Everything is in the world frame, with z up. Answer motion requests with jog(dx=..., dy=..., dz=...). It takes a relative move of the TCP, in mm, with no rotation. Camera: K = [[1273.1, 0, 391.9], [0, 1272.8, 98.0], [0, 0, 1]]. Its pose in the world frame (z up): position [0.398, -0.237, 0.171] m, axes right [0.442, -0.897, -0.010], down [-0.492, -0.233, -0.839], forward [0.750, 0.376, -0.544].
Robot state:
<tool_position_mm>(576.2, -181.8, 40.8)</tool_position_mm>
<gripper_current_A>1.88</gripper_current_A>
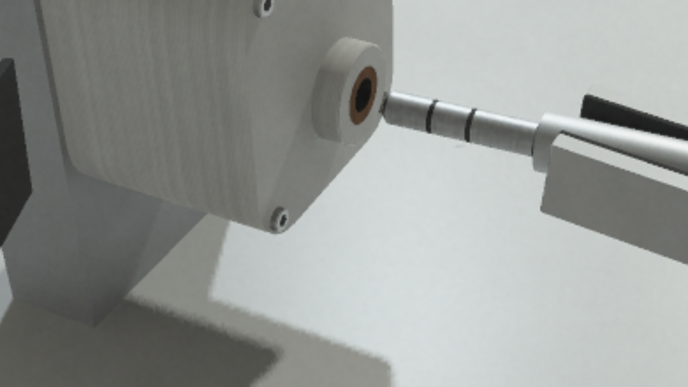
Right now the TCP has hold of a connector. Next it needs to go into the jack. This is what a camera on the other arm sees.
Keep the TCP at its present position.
jog(dx=0.0, dy=0.0, dz=0.0)
